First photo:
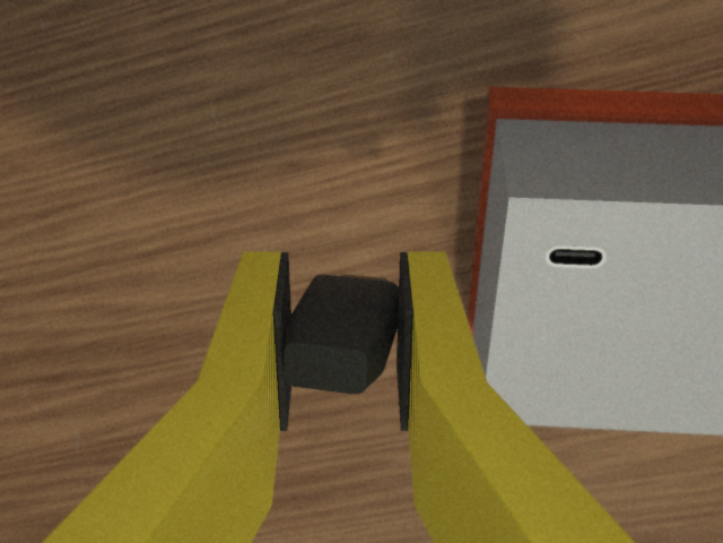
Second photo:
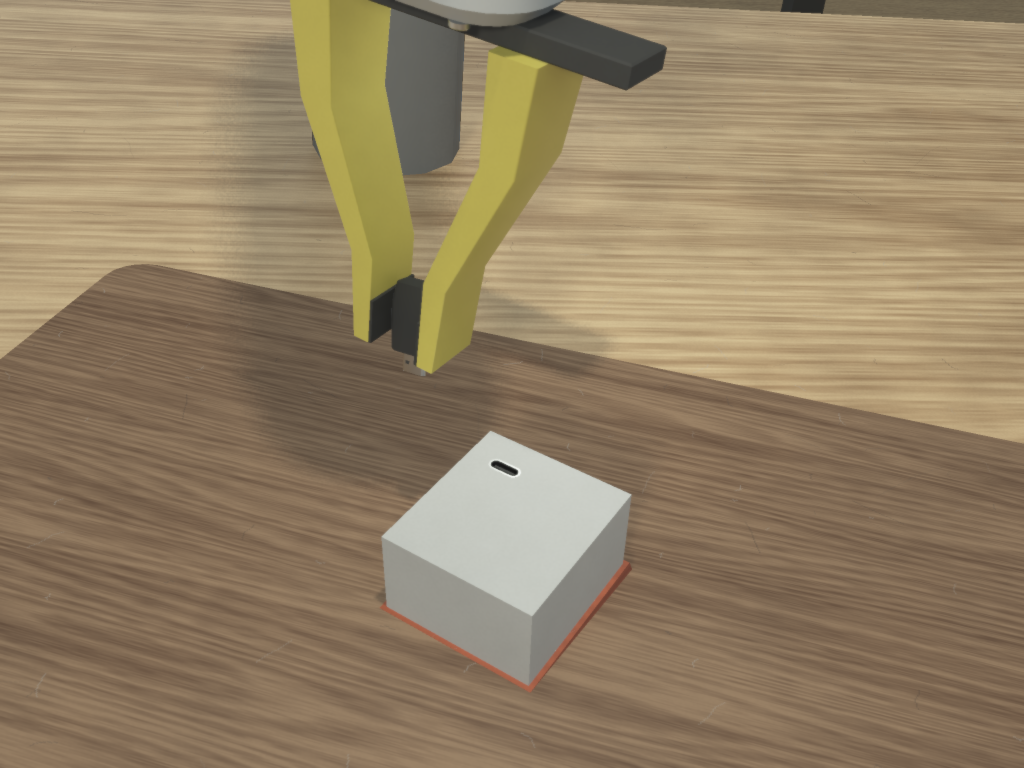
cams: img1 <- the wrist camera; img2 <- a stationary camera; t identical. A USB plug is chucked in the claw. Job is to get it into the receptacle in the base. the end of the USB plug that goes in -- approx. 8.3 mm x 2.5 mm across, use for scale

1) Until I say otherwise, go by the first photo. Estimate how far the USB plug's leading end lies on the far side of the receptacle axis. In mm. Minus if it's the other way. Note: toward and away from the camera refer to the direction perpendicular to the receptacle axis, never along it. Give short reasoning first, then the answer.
The first photo: leading end at (364, 283), receptacle at (575, 257)
The second photo: leading end at (414, 372), receptacle at (504, 468)
Let g be the gap along the axis, d the offset away from the first photo's camera, and s the offset to the right in the first photo
s ≈ -34.1 mm
In the first photo it looks -3.6 mm out along the axis: 0.59 g + 0.79 d + 0.15 s = -3.6
In the second photo it looks 27.4 mm out along the axis: 0.73 g - 0.63 d - 0.28 s = 27.4
Solving: g = 15.9 mm, d = -9.9 mm
Final answer: -9.9
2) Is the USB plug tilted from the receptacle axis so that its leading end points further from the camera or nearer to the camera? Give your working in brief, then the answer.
Leading end at (364, 283)
20 mm back along its center line: (337, 340)
If it were straight, that would be at (355, 372)
The difference has a component of 29.5 px nearer to the camera
At about 5.71 px/mm, that's 29.5 / 5.71 = 5.2 mm
Its tail end leans asin(5.2 / 20) = 15° that way, so its leading end points further from the camera
Final answer: Further
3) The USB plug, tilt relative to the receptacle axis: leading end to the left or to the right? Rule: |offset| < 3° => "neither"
Right
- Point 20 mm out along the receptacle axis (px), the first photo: (594, 333)
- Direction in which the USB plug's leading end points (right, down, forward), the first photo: [0.18, -0.36, 0.91]
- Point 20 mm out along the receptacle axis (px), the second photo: (505, 415)
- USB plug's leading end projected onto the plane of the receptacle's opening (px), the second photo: (416, 414)
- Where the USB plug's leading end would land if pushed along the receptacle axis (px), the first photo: (369, 225)
